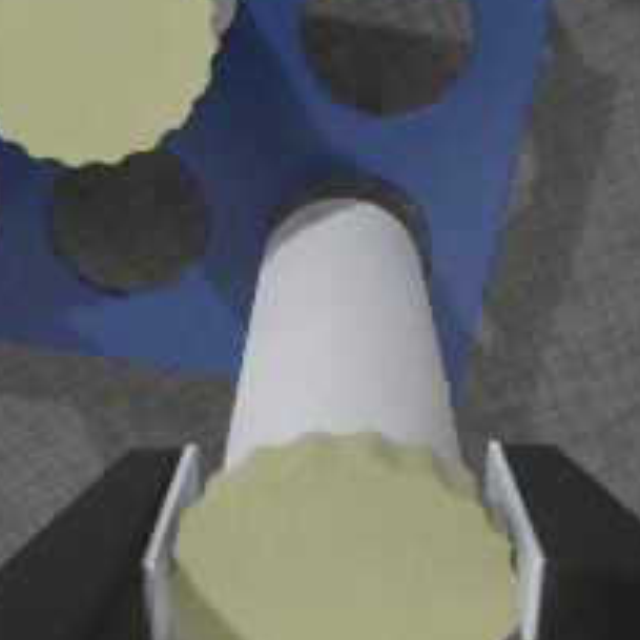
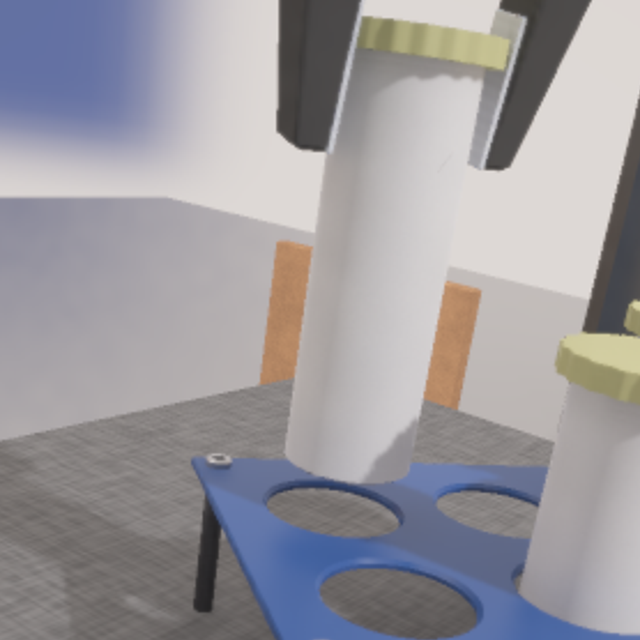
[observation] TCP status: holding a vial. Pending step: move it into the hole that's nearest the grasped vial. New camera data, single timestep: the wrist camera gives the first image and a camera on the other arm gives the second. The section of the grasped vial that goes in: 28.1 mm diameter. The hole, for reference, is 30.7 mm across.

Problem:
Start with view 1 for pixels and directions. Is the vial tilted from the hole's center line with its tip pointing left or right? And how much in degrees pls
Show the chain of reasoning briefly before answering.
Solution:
Tip at (341, 272)
50 mm back along its center line: (342, 413)
If it were straight, that would be at (343, 413)
The difference has a component of 0.9 px left
At about 7.65 px/mm, that's 0.9 / 7.65 = 0.1 mm
Its back end leans asin(0.1 / 50) = 0° that way
Answer: 0 deg
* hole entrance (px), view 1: (346, 253)
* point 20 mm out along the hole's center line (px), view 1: (348, 295)
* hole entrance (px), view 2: (333, 506)
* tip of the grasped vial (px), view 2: (346, 463)
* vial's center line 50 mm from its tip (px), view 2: (383, 235)
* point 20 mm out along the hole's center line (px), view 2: (346, 423)
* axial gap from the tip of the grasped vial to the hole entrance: 10.7 mm
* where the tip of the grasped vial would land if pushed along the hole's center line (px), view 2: (339, 507)
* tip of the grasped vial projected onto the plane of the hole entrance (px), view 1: (340, 251)
